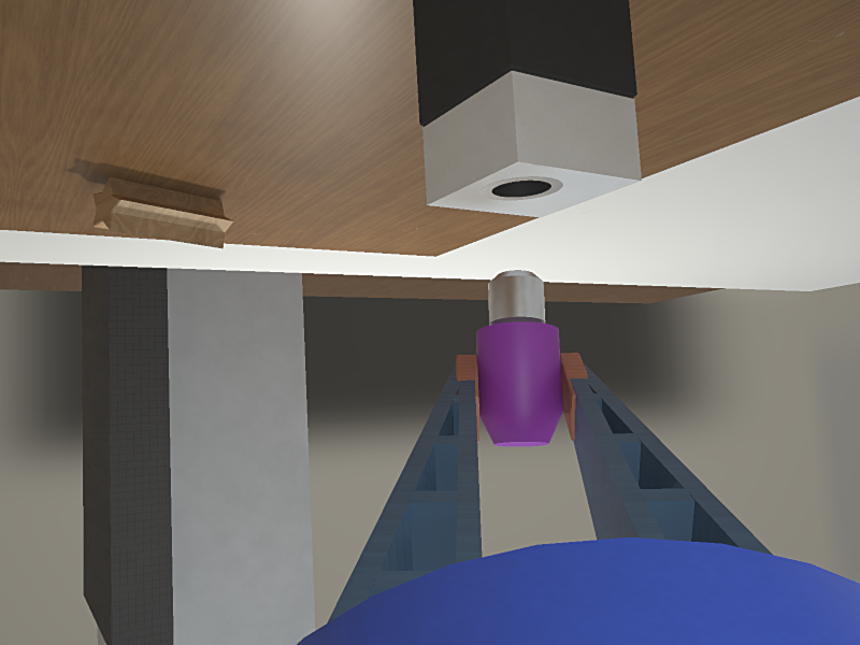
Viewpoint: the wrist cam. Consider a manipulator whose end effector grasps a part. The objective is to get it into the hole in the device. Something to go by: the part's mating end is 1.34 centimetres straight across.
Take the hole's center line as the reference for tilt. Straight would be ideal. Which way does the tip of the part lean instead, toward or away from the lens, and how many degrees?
Away from the lens, 8°
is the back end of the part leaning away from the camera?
no
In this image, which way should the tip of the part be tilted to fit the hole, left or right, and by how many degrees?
Left, 2 degrees
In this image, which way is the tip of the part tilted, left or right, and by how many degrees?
Right, 2 degrees
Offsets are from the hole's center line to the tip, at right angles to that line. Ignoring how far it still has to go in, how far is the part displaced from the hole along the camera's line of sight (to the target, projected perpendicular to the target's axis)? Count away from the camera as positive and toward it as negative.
+12 mm
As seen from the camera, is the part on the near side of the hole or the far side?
far
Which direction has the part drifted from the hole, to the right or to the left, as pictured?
It has drifted to the left.
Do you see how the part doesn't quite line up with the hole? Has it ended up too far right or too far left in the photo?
It's ended up too far left.
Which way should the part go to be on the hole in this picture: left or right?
right
